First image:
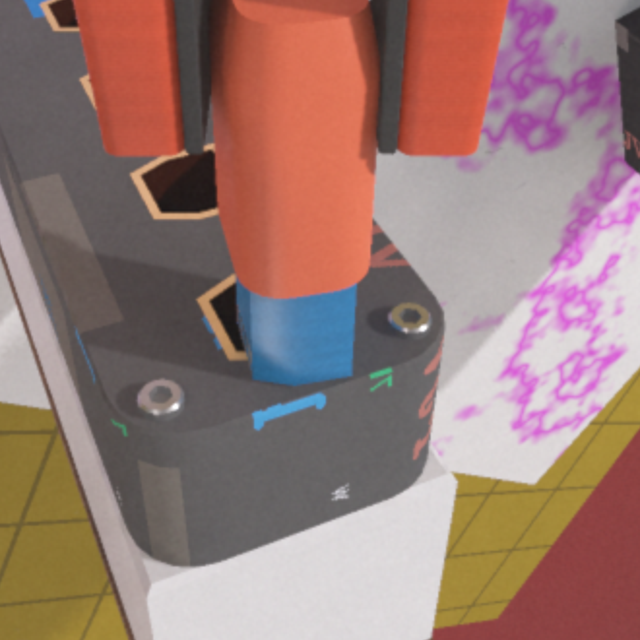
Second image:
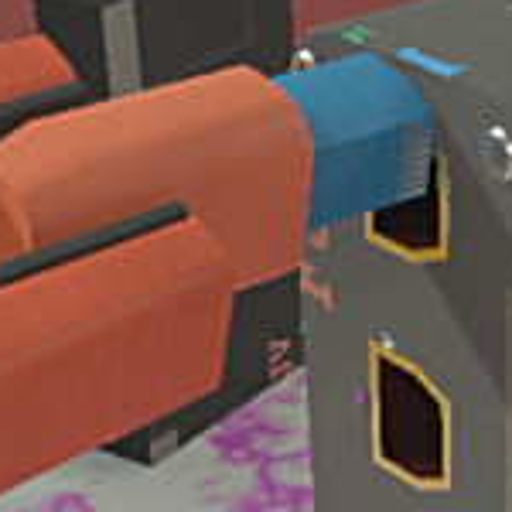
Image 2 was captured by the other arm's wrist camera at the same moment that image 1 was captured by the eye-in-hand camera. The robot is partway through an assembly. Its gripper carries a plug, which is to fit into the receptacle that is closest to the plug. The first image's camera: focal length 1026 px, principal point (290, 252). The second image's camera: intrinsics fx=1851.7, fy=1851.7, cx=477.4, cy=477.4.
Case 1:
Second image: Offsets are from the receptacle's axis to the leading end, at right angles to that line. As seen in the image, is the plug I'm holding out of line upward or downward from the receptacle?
upward
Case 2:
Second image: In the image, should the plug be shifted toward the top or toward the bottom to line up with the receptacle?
Toward the bottom
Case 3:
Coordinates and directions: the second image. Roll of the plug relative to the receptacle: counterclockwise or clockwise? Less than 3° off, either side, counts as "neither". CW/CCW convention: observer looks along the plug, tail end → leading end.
Clockwise
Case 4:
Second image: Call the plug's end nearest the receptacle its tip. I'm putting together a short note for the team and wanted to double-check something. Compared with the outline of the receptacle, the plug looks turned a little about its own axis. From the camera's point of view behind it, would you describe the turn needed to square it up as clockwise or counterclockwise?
Counterclockwise
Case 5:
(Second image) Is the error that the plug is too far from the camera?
No
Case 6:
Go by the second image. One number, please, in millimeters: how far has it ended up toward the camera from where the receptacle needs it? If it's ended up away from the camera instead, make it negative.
+2.4 mm
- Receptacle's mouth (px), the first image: (266, 312)
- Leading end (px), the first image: (291, 345)
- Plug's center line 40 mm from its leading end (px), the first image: (291, 27)
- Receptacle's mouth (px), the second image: (404, 188)
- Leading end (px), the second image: (399, 130)
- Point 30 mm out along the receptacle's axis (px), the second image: (154, 270)
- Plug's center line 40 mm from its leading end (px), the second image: (47, 237)
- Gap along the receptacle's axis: 0.1 mm
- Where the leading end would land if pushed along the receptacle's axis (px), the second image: (400, 129)
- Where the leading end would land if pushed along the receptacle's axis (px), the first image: (291, 346)
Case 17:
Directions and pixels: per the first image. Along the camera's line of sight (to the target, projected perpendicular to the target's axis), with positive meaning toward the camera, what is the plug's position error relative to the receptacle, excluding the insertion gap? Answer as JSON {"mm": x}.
{"mm": 5.5}
